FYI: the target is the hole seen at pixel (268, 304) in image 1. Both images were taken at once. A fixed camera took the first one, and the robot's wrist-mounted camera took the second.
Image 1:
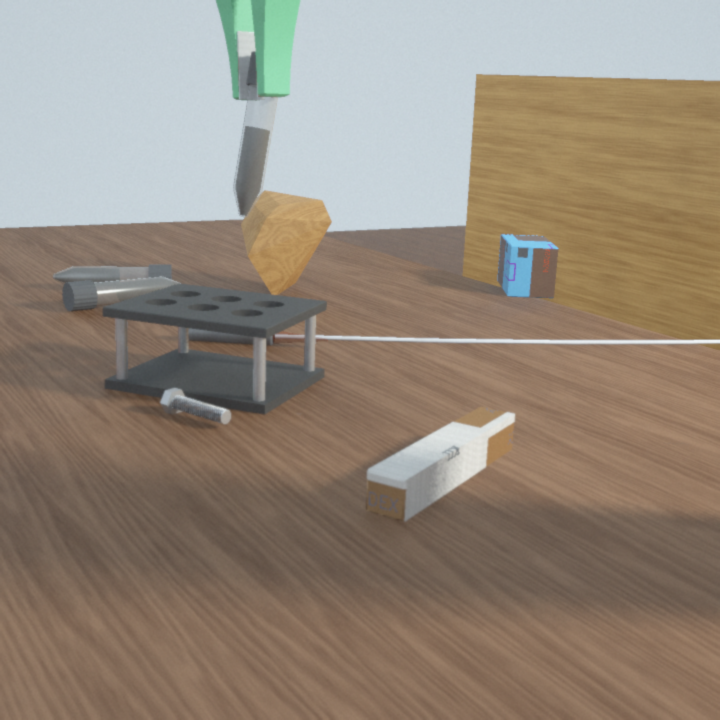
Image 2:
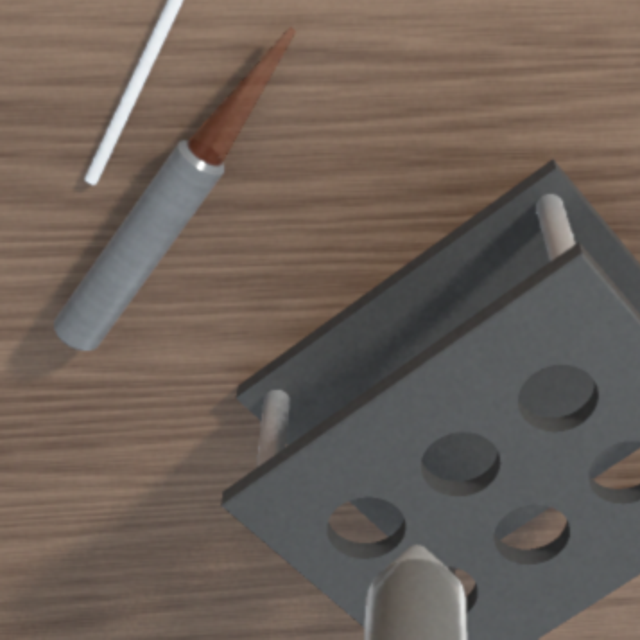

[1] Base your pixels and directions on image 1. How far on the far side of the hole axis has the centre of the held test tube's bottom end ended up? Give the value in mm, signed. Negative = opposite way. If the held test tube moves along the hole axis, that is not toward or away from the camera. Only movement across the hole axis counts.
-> +22.4
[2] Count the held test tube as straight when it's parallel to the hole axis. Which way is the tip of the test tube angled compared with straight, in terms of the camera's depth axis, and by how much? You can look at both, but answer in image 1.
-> Toward the camera, 7°
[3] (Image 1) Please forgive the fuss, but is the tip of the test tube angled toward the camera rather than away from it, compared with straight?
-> Yes
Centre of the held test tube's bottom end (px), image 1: (243, 217)
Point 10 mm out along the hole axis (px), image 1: (269, 281)
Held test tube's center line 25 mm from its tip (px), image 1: (252, 161)
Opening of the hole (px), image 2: (558, 398)
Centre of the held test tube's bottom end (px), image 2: (416, 555)
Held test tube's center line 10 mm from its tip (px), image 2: (416, 594)
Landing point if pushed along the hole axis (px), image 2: (408, 410)
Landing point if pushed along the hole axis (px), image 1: (242, 293)
